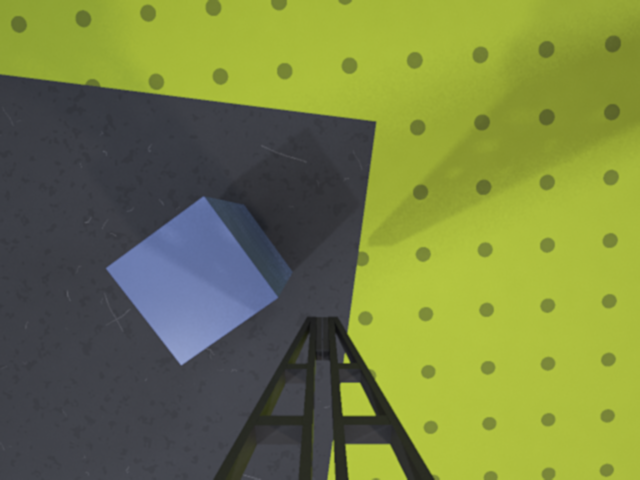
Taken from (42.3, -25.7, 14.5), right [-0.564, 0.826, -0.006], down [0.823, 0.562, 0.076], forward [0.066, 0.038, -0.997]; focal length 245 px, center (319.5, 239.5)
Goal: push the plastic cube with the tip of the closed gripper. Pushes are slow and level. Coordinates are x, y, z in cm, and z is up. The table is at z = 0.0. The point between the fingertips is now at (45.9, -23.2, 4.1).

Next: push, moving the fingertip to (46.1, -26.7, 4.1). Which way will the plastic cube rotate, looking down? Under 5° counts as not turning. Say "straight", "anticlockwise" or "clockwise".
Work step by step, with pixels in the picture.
The push goes from (322, 321) to (253, 281).
In the picture, it goes mostly left.
The center of mass is at (218, 270). Projected to the push's height, it's at (202, 278).
The push's line passes above the center of mass.
Pushing left, above the center of mass, turns it counterclockwise.
Answer: anticlockwise

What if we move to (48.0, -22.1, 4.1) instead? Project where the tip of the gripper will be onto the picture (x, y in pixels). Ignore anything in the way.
(316, 374)

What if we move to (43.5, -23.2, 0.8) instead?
(345, 263)

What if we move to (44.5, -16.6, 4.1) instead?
(461, 379)

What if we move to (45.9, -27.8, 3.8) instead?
(236, 261)

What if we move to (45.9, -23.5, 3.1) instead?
(317, 309)

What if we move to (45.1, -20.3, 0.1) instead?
(368, 311)

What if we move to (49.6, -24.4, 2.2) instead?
(264, 351)
